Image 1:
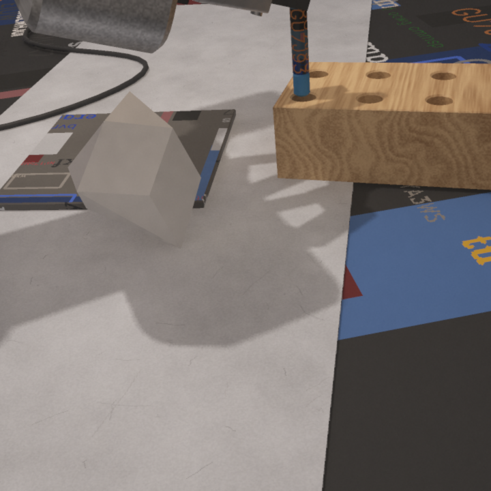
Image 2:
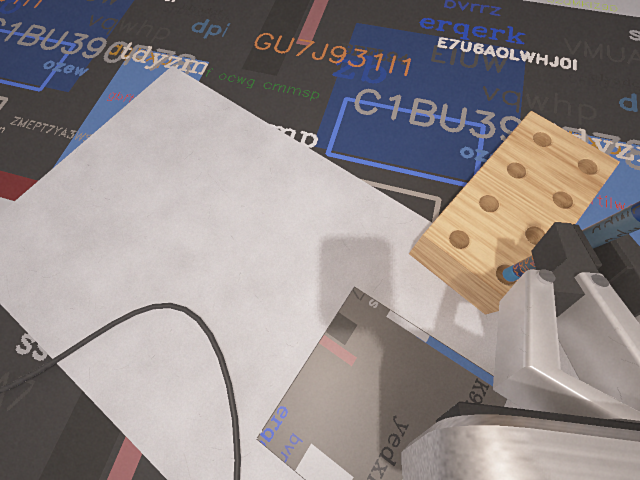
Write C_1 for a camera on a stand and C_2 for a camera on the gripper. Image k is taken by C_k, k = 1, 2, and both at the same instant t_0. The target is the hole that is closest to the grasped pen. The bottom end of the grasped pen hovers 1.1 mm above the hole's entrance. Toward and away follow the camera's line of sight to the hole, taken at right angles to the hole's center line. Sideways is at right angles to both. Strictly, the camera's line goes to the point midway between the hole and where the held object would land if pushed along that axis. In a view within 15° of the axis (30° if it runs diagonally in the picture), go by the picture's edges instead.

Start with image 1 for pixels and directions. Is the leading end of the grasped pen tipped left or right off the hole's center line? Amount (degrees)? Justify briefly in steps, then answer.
Leading end at (302, 94)
30 mm back along its center line: (298, 27)
If it were straight, that would be at (298, 27)
The difference has a component of 0.1 px right
At about 2.37 px/mm, that's 0.1 / 2.37 = 0.0 mm
Its tail end leans asin(0.0 / 30) = 0° that way
Answer: 0°

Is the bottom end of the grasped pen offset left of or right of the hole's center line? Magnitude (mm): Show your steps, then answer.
Leading end at (302, 94), hole at (303, 96)
Gap along the axis ≈ 1.1 mm
Pushed straight in, it lands at (302, 96)
Its miss has a component of 1.8 px left
Scale that way ≈ 2.25 px/mm
Offset = 1.8 / 2.25 = 0.8 mm
Answer: 0.8 mm left

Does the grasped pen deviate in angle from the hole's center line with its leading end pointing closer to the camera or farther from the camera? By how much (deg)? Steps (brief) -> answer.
Leading end at (302, 94)
30 mm back along its center line: (298, 27)
If it were straight, that would be at (298, 27)
The difference has a component of 0.0 px farther from the camera
At about 0.69 px/mm, that's 0.0 / 0.69 = 0.0 mm
Its tail end leans asin(0.0 / 30) = 0° that way
Answer: 0°

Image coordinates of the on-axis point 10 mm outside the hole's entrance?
(302, 74)

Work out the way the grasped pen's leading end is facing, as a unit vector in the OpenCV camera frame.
[0.08, 0.84, 0.54]

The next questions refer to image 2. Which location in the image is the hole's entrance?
(507, 274)

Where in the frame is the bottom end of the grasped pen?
(508, 275)

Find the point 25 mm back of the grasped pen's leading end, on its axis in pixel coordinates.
(538, 261)

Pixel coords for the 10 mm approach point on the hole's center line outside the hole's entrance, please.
(518, 269)

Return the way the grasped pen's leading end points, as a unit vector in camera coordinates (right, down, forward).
[0.03, 0.35, 0.94]

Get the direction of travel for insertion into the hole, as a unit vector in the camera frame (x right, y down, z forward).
[0.04, 0.34, 0.94]

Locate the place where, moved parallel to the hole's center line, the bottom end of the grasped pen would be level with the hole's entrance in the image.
(507, 275)
